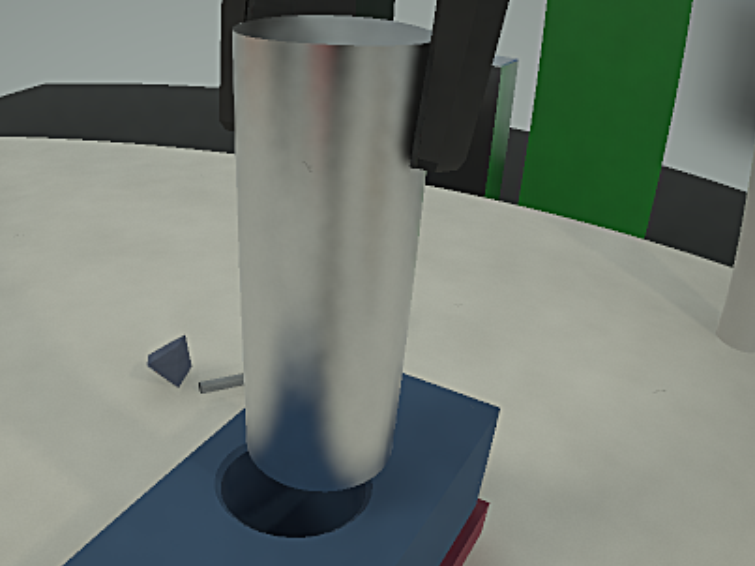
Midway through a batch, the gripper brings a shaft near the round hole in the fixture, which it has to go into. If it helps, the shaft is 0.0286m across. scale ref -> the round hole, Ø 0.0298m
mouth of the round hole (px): (293, 481)
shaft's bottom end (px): (319, 439)
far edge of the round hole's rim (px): (296, 436)
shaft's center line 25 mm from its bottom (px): (324, 331)
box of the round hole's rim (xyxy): [220, 436, 366, 533]
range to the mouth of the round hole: 14.5 cm
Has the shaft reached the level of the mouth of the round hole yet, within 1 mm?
no
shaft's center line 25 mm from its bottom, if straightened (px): (326, 326)
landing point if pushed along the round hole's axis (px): (317, 478)
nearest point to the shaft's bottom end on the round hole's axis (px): (294, 441)
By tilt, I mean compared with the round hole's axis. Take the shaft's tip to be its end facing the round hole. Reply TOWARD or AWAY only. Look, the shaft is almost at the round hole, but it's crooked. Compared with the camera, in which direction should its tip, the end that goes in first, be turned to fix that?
TOWARD
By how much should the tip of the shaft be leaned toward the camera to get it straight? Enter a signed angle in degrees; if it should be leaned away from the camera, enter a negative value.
4°
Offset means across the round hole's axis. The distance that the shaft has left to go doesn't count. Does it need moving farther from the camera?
No.
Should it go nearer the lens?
Yes
